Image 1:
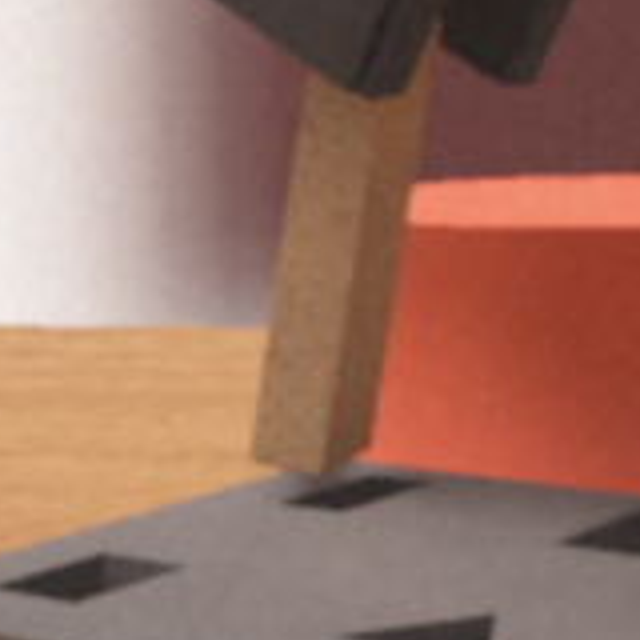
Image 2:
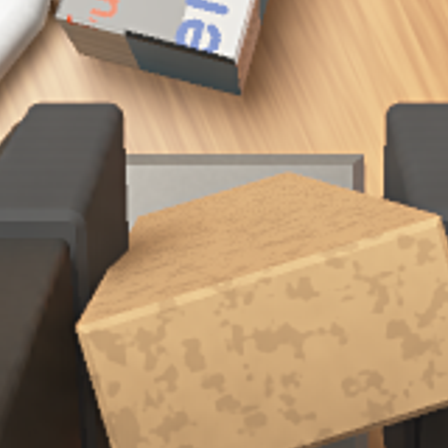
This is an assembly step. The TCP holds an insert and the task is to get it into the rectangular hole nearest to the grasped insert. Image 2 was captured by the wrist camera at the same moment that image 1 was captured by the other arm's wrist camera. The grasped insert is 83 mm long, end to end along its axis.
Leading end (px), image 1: (310, 456)
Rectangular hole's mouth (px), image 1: (357, 492)
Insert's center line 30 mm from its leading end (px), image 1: (353, 187)
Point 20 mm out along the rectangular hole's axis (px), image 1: (352, 308)
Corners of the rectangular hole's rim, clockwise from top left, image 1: (275, 503), (371, 474), (436, 482), (342, 513)
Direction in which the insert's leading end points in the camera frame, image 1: [-0.15, 0.98, 0.13]
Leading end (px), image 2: (224, 230)
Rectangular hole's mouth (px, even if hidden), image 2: (222, 291)
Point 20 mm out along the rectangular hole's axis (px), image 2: (214, 279)
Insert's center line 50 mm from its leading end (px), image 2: (248, 279)
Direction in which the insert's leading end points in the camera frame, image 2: [-0.07, 0.02, 1.00]
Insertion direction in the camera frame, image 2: [0.00, 0.19, 0.98]
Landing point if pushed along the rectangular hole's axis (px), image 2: (225, 233)
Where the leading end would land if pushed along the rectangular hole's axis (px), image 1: (311, 486)
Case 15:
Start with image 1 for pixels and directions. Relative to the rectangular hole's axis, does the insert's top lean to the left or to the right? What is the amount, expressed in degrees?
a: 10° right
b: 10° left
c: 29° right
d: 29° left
a
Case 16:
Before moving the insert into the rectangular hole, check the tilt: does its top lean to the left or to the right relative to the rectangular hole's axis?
Right
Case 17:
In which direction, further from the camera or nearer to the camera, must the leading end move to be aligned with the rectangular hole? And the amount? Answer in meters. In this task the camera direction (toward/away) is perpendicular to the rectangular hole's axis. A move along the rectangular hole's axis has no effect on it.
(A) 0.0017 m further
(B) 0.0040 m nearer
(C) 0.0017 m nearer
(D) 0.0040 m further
B
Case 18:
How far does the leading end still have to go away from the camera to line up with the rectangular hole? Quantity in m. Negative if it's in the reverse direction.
-0.0040
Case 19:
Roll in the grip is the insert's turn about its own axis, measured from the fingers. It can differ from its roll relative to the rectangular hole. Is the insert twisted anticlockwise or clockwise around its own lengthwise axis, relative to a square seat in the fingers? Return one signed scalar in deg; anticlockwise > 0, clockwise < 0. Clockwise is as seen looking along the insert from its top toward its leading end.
+17
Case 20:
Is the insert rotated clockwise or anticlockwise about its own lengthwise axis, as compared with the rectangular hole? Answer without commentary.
Anticlockwise
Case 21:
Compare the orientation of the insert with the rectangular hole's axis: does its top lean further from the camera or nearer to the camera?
Nearer
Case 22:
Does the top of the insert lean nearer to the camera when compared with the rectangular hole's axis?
Yes
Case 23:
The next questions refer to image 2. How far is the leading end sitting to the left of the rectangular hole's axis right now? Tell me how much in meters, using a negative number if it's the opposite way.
-0.0003
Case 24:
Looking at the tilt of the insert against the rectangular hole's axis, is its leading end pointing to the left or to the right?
Left
